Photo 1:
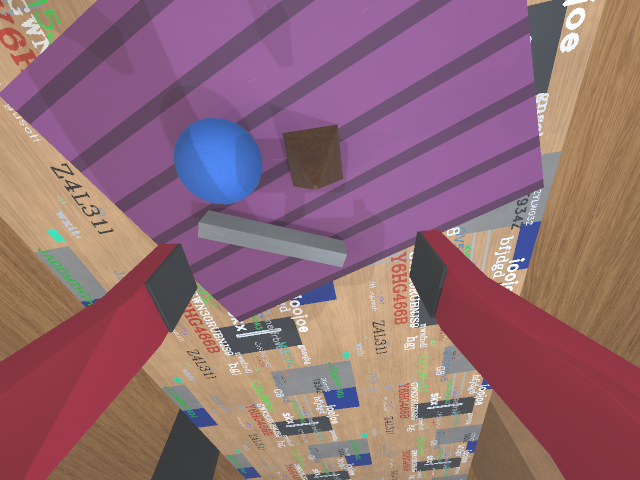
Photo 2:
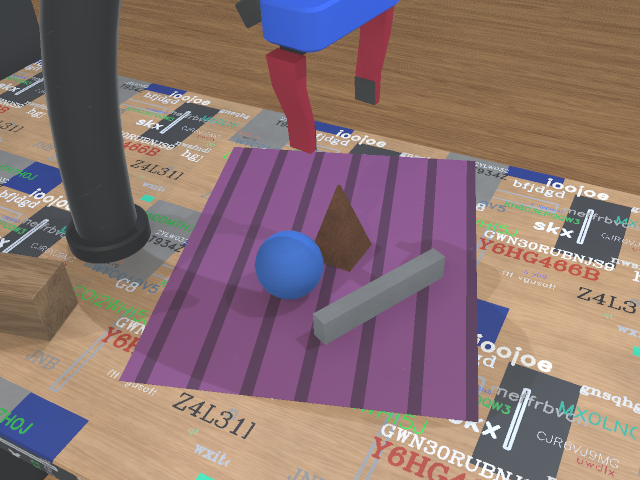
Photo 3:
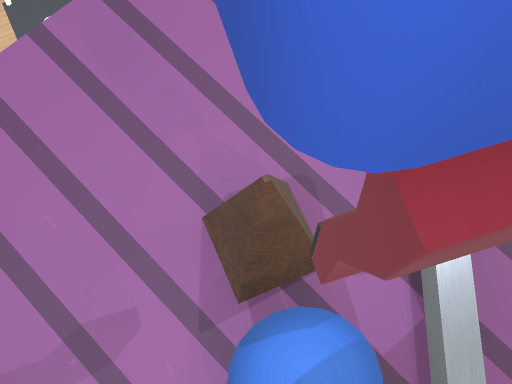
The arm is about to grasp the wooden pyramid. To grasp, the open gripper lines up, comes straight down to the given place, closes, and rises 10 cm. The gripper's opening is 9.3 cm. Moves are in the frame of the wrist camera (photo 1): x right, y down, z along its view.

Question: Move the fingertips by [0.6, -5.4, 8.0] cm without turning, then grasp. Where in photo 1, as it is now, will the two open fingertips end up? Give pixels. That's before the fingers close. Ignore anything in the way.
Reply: [254, 180] and [381, 174]

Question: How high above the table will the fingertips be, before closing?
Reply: 6.5 cm

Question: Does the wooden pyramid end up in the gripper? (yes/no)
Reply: yes
